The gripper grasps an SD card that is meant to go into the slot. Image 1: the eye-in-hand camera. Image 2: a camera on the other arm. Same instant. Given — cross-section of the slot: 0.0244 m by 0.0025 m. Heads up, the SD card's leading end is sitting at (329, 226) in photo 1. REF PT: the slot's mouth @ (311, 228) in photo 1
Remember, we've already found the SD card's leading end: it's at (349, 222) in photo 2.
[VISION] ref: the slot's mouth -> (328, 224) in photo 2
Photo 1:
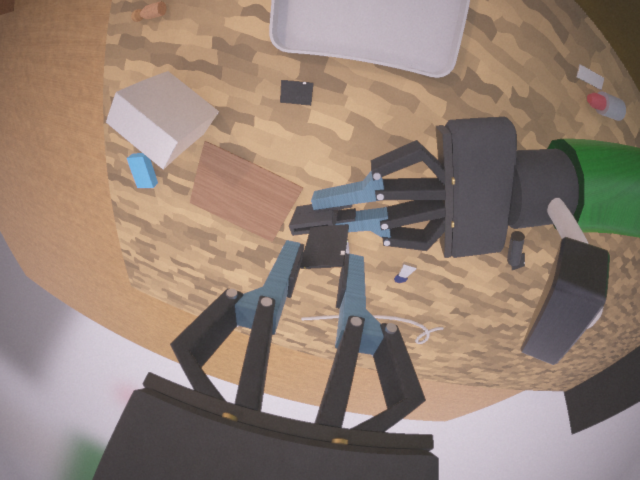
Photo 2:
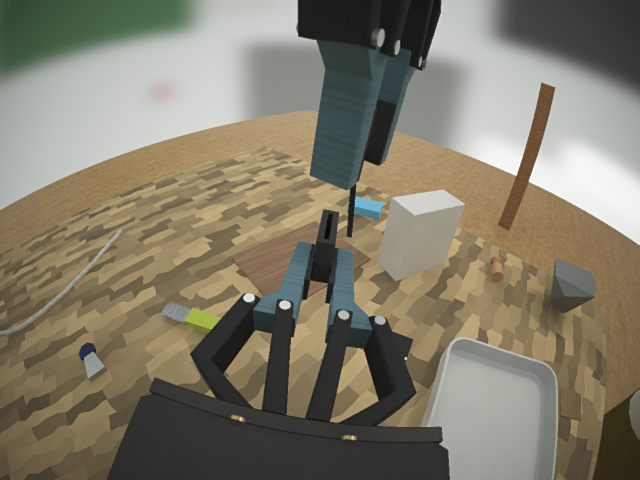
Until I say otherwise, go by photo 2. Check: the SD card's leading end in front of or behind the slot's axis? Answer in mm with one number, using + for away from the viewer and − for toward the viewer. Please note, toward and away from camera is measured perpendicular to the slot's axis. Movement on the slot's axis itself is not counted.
-16.4
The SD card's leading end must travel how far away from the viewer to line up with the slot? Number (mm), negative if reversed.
+16.4
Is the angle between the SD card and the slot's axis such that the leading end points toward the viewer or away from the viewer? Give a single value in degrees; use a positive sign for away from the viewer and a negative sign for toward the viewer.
-2
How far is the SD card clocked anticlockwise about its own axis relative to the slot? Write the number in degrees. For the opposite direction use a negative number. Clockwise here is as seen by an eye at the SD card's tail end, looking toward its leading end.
0
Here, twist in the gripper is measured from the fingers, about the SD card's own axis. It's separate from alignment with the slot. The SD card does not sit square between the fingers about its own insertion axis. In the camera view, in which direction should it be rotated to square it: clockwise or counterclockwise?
Clockwise
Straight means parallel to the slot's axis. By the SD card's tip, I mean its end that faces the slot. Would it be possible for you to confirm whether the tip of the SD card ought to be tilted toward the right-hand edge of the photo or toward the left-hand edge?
It ought to be tilted toward the left-hand edge.
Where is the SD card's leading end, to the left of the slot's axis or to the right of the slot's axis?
Right
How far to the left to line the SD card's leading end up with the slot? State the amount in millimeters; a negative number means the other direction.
+9.5
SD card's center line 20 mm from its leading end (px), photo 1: (324, 250)
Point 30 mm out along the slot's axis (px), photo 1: (302, 257)
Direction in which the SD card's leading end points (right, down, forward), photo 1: [0.16, -0.70, 0.70]
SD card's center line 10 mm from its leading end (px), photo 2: (351, 201)
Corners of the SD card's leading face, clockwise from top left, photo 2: (348, 210), (352, 210), (351, 237), (346, 237)
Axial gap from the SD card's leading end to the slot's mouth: 13.8 mm
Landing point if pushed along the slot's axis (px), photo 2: (344, 247)
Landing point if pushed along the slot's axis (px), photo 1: (332, 214)
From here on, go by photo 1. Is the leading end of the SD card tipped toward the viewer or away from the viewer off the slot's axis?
Toward
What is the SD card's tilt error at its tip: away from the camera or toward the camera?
The tip is off by 7° toward the camera.
